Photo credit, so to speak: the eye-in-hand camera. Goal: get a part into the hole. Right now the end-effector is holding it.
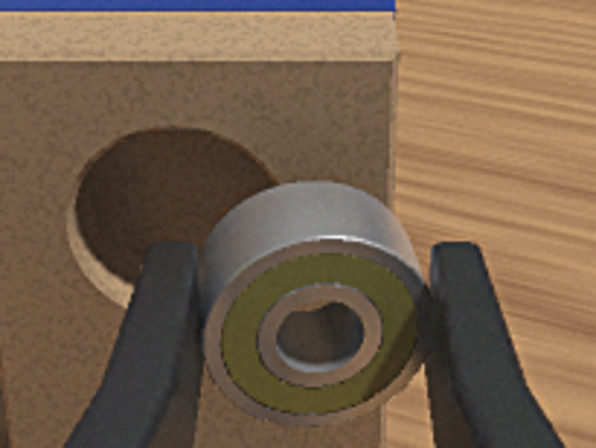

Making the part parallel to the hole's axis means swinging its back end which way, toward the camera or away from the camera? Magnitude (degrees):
toward, 1 deg
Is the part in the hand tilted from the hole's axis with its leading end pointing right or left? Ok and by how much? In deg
left, 9 deg
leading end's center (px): [305, 277]
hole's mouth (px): [178, 227]
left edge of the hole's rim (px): [72, 217]
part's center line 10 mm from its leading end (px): [315, 319]
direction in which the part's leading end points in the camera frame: [-0.15, -0.51, 0.85]
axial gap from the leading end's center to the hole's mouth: 12 mm
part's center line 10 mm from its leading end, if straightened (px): [304, 317]
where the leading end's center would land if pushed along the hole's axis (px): [305, 232]
